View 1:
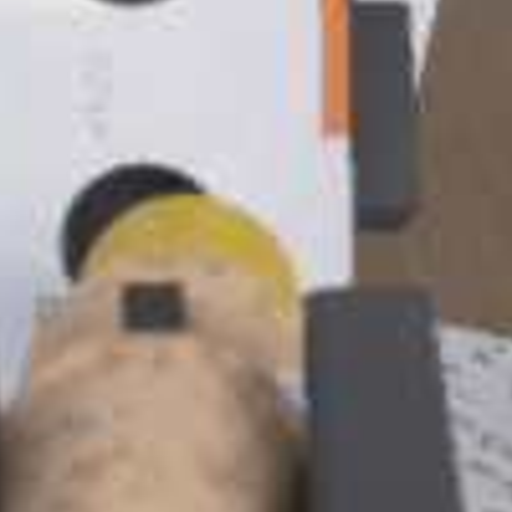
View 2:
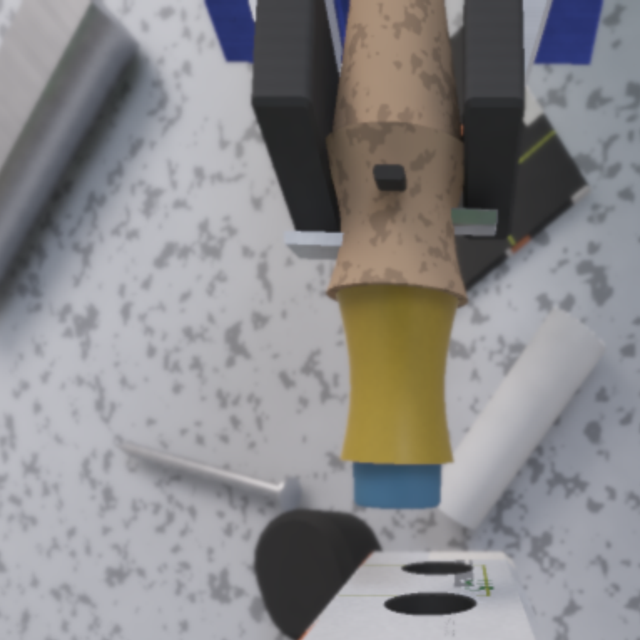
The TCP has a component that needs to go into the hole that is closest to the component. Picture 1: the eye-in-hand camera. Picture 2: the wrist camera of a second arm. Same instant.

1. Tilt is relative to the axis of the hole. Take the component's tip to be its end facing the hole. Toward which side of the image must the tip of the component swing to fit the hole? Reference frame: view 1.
Left
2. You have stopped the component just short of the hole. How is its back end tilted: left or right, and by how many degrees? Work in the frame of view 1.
Left, 2°
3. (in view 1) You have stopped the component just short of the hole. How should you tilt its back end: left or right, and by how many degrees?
Right, 2°
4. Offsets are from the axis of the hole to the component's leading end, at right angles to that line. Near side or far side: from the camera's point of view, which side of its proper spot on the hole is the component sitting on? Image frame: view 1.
Near side
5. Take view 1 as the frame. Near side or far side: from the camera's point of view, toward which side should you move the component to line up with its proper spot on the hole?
Far side
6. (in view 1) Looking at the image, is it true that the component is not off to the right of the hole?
No
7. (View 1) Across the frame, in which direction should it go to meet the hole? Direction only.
left
